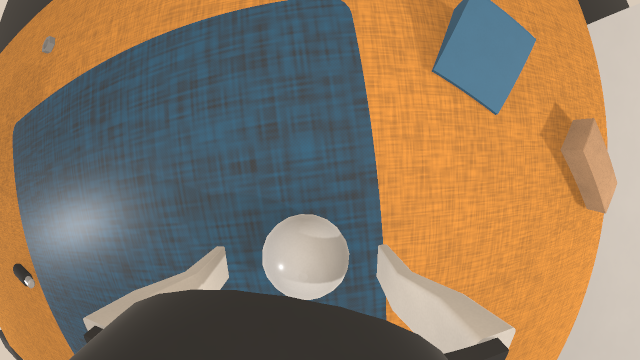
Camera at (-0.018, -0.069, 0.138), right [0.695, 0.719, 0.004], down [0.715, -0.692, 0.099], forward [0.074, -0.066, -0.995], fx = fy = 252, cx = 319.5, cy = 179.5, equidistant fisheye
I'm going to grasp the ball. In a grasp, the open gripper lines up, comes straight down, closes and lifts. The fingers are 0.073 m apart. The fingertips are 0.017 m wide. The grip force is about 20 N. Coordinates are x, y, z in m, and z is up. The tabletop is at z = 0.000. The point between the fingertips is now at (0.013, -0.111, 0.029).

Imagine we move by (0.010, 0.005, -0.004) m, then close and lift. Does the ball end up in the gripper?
Yes

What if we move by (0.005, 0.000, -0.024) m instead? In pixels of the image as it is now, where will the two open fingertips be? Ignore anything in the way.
(246, 252) and (373, 250)

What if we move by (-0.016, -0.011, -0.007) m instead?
(198, 246) and (336, 248)
